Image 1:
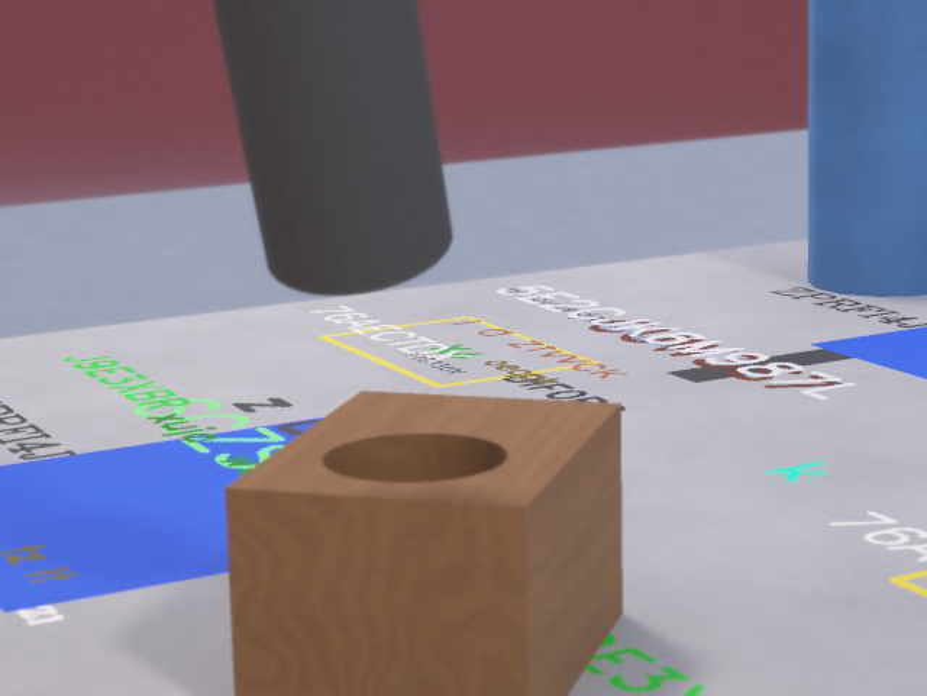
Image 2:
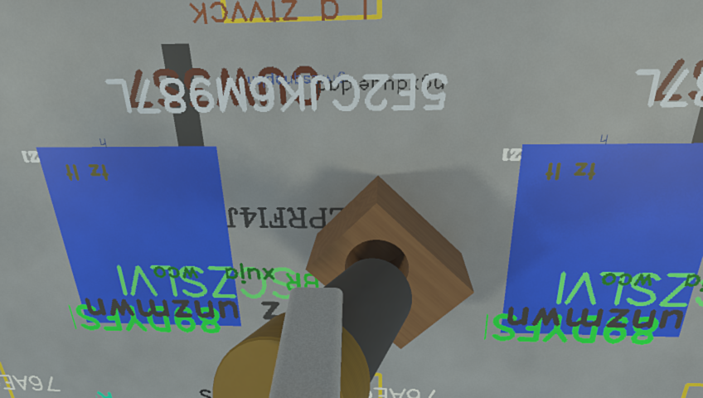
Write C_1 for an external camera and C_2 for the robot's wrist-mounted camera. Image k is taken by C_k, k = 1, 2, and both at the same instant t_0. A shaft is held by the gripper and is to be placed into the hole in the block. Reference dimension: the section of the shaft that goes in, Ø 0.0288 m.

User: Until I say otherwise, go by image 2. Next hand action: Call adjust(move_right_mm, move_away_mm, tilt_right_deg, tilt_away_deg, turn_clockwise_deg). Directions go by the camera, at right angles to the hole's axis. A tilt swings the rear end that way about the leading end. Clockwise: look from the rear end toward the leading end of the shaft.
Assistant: adjust(0.4, 8.5, 15, 15, 0)
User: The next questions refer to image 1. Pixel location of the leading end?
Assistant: (359, 246)
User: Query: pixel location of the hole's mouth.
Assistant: (415, 457)
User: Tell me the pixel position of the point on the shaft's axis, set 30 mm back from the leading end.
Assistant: (327, 68)
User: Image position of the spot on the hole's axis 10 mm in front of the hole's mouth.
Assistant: (413, 395)
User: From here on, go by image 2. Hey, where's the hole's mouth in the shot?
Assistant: (376, 268)
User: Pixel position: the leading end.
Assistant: (374, 295)
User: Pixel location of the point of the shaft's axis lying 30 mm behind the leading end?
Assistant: (349, 324)
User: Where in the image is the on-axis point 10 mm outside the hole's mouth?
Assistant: (376, 279)
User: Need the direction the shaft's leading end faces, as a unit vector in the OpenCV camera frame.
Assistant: [0.32, -0.11, 0.94]
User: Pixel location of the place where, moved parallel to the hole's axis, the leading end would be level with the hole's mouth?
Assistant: (376, 252)
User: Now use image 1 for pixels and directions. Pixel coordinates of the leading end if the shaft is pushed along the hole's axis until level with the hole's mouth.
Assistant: (366, 464)
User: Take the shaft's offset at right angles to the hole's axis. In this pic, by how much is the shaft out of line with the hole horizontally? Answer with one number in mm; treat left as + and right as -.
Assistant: +7.6 mm
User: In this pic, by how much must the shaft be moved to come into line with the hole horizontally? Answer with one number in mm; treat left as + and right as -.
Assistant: -7.6 mm
